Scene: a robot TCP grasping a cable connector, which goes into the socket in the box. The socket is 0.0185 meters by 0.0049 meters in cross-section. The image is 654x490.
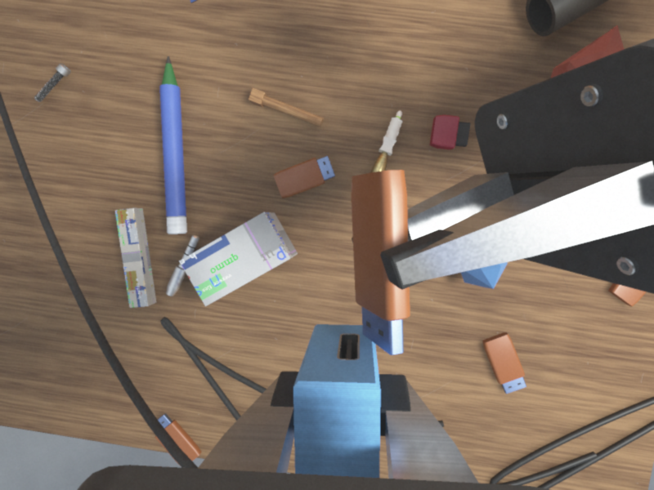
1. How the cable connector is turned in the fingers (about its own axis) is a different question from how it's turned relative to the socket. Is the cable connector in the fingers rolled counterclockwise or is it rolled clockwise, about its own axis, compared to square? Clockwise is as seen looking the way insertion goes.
Counterclockwise

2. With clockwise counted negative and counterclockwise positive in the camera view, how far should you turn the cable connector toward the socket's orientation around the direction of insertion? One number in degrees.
-24°

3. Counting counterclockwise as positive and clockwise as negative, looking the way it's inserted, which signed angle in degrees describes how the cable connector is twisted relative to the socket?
24°

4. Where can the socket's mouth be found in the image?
(349, 345)

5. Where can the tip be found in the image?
(381, 343)

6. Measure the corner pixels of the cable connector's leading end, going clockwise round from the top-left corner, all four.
(361, 334), (374, 332), (405, 353), (390, 356)

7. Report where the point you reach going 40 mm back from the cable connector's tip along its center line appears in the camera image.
(377, 200)

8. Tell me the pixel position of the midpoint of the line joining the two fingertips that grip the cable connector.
(371, 259)

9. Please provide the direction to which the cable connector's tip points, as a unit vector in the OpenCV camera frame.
[0.05, 0.99, 0.12]

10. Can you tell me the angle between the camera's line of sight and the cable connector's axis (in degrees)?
69 degrees

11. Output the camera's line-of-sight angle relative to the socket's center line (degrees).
68 degrees

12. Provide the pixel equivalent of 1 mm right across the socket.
3.5

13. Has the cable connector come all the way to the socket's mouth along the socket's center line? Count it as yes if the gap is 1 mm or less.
Yes

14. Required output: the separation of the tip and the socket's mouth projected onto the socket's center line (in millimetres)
0.9 mm

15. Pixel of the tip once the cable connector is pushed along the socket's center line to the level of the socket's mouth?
(381, 346)
